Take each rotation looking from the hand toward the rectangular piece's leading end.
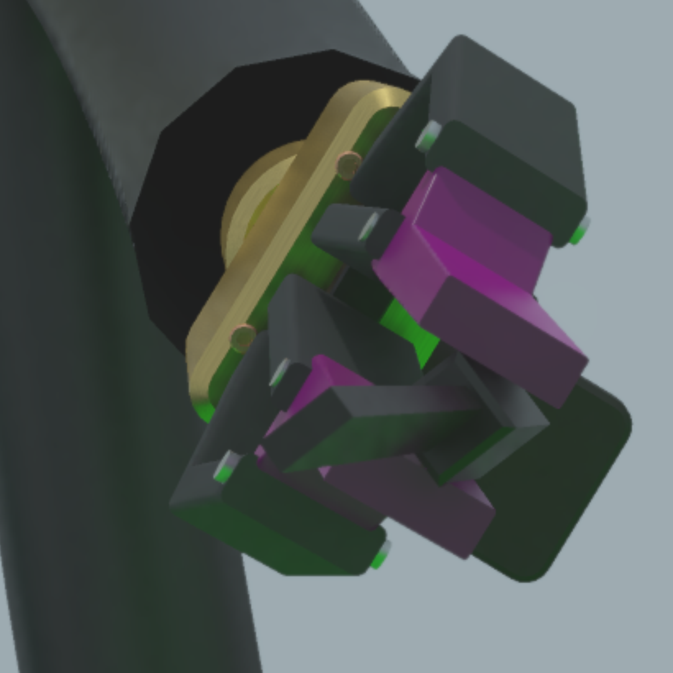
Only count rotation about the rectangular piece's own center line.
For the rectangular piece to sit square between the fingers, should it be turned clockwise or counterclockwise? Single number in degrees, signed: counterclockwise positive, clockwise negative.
-21.1

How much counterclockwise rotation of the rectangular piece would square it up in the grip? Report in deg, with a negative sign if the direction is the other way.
-21.1
